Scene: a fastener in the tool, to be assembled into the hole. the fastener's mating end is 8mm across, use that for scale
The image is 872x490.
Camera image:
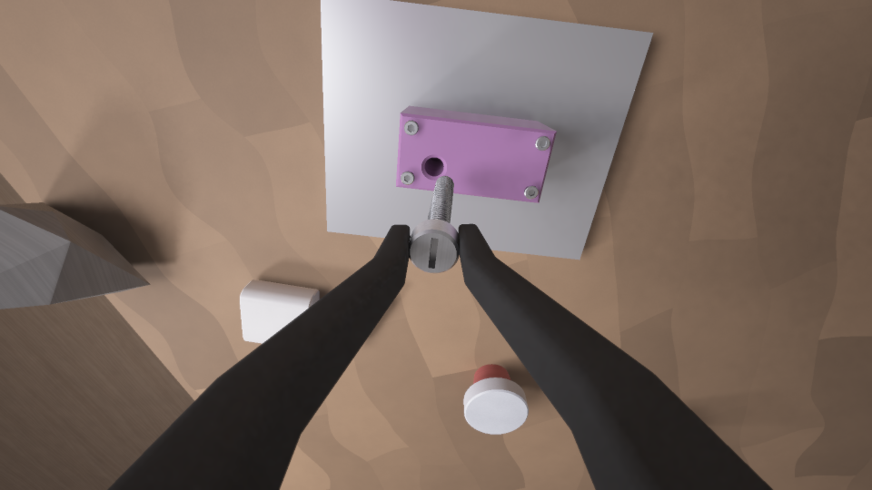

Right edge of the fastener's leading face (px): (454, 184)
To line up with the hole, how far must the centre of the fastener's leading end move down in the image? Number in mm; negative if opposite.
-3.1
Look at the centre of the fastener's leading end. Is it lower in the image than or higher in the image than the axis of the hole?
Lower
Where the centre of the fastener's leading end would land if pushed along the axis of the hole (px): (445, 174)
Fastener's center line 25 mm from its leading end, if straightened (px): (444, 203)
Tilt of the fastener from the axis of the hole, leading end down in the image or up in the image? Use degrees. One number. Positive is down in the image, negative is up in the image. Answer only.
-5.1
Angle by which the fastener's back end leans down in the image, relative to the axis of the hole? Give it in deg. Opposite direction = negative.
5.1
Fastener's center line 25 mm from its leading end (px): (440, 209)
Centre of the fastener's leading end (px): (444, 184)
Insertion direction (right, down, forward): [0.03, -0.43, 0.90]
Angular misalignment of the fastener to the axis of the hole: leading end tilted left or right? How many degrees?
2.9° right
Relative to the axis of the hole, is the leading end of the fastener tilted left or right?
Right
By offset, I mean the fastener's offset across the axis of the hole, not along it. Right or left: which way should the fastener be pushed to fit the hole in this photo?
It should be pushed to the left.
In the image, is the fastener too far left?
No
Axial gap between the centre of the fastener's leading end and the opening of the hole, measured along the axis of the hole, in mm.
Can't tell exactly when looking along the axis: probably 14 to 31 mm. A look from the side would settle it.
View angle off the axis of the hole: 13.6°
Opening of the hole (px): (434, 167)
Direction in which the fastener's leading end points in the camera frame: [0.08, -0.51, 0.86]
